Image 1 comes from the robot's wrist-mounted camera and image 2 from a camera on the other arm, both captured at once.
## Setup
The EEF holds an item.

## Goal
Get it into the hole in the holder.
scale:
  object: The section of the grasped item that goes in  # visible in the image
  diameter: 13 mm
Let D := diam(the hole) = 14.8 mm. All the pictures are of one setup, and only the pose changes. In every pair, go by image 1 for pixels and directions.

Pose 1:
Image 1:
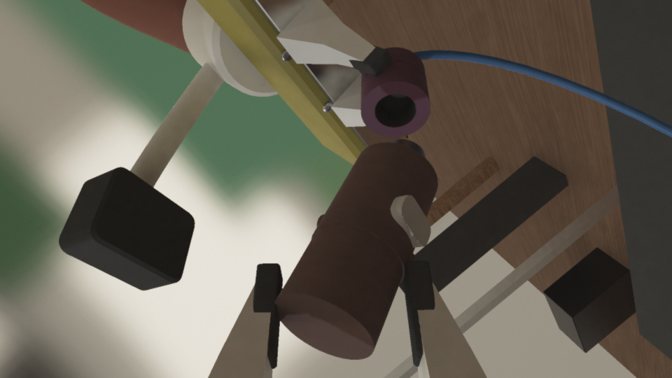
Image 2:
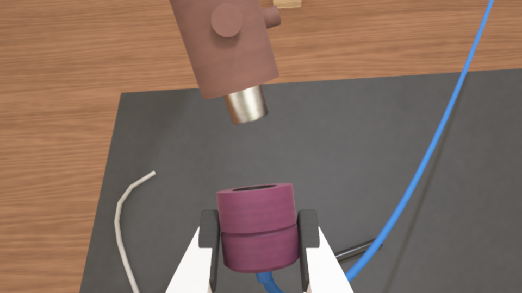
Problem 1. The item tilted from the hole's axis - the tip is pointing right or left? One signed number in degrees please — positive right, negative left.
20
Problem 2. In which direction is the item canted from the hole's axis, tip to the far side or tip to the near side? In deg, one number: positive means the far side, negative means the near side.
4
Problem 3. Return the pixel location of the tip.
x=406, y=154
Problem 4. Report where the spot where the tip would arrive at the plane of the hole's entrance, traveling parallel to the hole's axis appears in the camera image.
x=402, y=111

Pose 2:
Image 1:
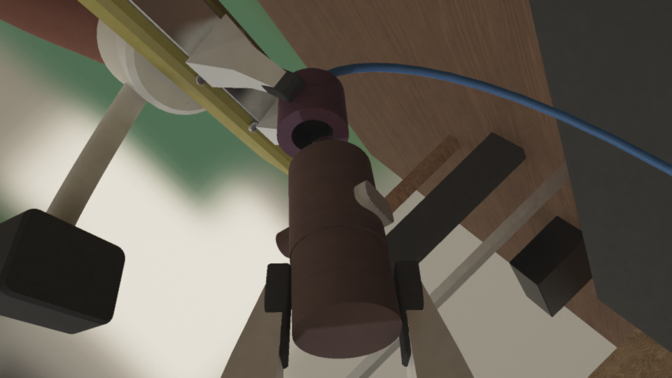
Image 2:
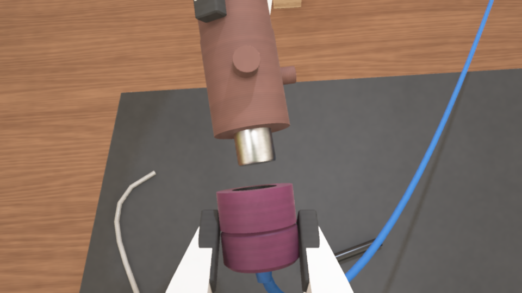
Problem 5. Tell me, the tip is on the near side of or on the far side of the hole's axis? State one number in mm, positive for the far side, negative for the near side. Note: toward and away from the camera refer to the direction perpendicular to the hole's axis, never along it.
-0.5
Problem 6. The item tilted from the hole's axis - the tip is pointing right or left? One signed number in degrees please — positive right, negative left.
-2
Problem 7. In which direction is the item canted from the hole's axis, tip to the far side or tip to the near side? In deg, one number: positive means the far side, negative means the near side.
4
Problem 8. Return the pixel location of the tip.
x=327, y=150
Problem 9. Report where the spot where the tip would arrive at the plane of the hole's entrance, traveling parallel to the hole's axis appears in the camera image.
x=326, y=134

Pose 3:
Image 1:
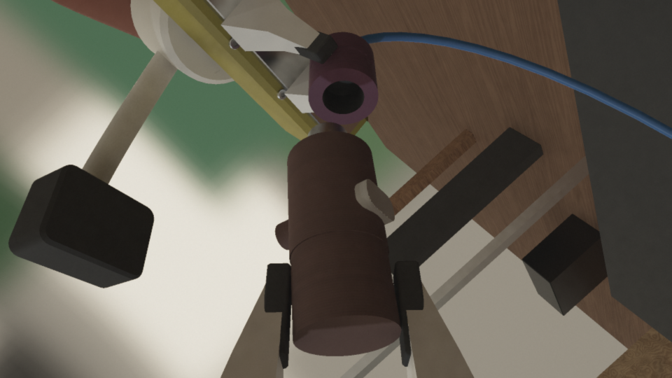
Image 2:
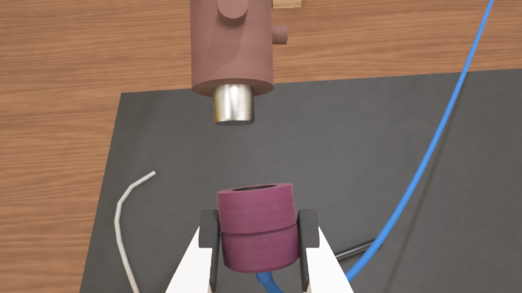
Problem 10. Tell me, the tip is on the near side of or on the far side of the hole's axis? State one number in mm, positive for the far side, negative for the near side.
-1.5
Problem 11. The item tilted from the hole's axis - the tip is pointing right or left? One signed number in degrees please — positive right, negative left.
-4
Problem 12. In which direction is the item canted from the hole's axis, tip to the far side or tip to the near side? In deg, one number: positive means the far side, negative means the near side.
-3
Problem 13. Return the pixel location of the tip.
x=327, y=136
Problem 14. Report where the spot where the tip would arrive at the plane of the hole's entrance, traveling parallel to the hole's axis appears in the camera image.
x=327, y=94

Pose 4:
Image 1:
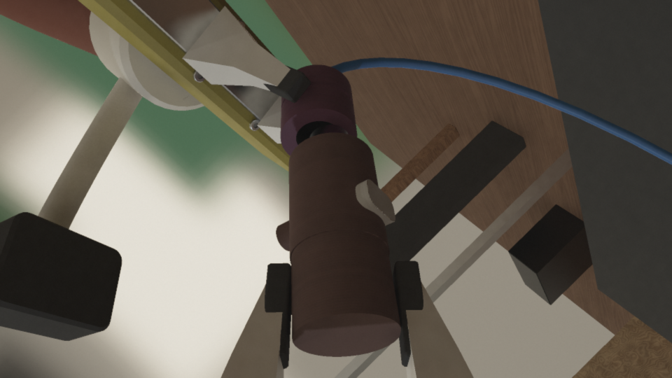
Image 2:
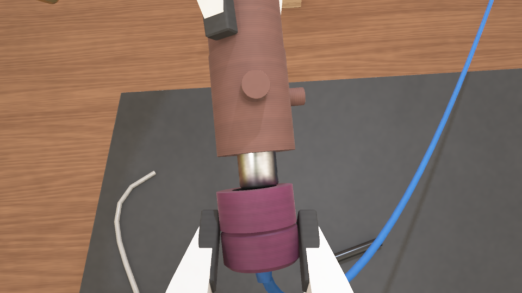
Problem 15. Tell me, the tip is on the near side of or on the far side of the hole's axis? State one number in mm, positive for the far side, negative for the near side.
0.1
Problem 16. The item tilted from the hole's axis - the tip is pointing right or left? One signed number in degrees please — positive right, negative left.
-1
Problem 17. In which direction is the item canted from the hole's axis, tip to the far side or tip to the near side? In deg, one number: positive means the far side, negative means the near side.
-1
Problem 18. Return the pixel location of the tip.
x=329, y=138
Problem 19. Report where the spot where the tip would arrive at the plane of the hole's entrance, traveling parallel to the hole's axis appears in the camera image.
x=329, y=138
